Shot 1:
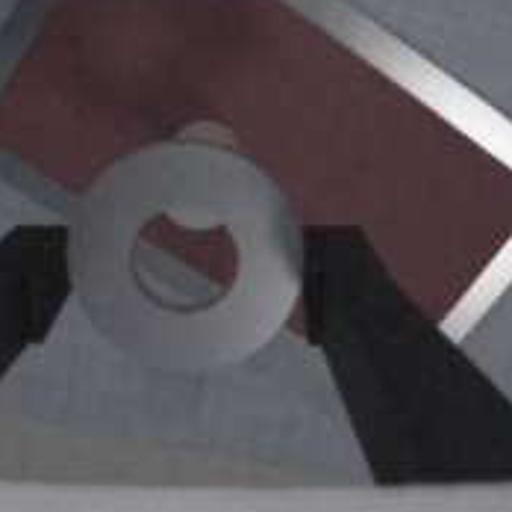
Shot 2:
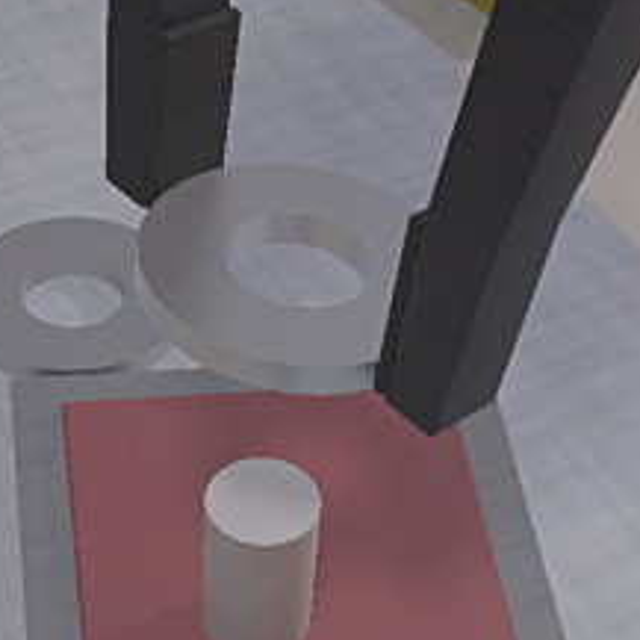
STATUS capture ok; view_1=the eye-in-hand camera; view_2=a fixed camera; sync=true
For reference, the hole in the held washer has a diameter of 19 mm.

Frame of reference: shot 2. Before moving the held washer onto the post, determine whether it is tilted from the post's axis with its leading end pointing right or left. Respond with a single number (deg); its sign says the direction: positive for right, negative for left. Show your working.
Leading end at (294,288)
10 mm back along its center line: (305,224)
If it were straight, that would be at (298,227)
The difference has a component of 6.0 px right
At about 8.09 px/mm, that's 6.0 / 8.09 = 0.7 mm
Its tail end leans asin(0.7 / 10) = 4° that way, so its leading end points left
Answer: -4
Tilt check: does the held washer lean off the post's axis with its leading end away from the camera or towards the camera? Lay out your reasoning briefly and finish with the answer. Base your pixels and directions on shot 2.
If it were straight, the held washer would be seen about 48° from end-on
It's seen about 52° from end-on
Its tail end leans 52 - 48 = 4° away from the camera, so its leading end points towards the camera
Answer: towards
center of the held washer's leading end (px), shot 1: (186,253)
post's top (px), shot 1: (198,193)
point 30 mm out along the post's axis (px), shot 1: (187,247)
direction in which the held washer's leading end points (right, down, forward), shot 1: [-0.01, -0.28, 0.96]
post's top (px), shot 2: (263,500)
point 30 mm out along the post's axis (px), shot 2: (272,349)
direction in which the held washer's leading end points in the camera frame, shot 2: [-0.14, 0.66, 0.74]
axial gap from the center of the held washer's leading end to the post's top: 39.3 mm
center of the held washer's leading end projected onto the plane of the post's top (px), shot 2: (280,493)
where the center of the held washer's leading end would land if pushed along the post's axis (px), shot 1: (200,180)
